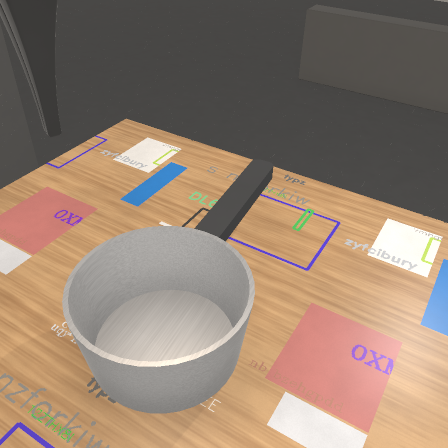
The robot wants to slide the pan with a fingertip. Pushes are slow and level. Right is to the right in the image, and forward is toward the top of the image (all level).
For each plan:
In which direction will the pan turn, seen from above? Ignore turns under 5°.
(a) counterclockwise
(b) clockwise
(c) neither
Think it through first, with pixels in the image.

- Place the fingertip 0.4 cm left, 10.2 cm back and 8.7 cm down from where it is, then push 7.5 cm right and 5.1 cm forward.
Center of mass: (170, 313)
Path: (28, 348) to (163, 286)
Looking along the push, its line passes 0.2 cm right of the center of mass.
That leaves almost no lever to turn it.
Answer: c
